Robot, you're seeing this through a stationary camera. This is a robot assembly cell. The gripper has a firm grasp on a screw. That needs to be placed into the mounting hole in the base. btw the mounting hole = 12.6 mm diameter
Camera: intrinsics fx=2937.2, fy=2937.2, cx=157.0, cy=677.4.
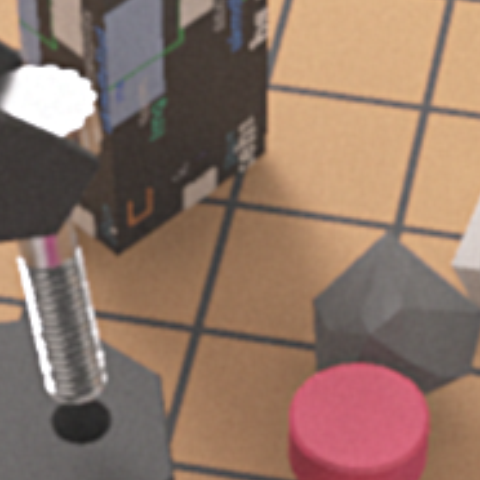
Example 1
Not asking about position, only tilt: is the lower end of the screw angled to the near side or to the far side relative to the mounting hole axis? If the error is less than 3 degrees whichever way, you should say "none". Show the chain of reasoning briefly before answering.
Lower end at (78, 387)
50 mm back along its center line: (33, 178)
If it were straight, that would be at (65, 216)
The difference has a component of 46.1 px to the far side
At about 3.89 px/mm, that's 46.1 / 3.89 = 11.9 mm
Its back end leans asin(11.9 / 50) = 14° that way, so its lower end points to the near side
So: Near side
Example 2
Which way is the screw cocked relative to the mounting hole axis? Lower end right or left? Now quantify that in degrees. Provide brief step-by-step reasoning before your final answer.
Lower end at (78, 387)
50 mm back along its center line: (33, 178)
If it were straight, that would be at (65, 216)
The difference has a component of 29.8 px left
At about 5.29 px/mm, that's 29.8 / 5.29 = 5.6 mm
Its back end leans asin(5.6 / 50) = 6° that way, so its lower end points right
So: Right, 6 degrees
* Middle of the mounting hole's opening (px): (81, 420)
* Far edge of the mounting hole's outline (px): (79, 396)
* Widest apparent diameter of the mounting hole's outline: 61 px
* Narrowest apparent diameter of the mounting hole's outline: 48 px
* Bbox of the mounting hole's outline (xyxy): [50, 397, 112, 444]
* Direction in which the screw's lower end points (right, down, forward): [0.15, 0.73, 0.67]
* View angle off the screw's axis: 54 degrees
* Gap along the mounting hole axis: 9.8 mm
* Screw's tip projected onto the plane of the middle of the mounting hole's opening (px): (80, 418)
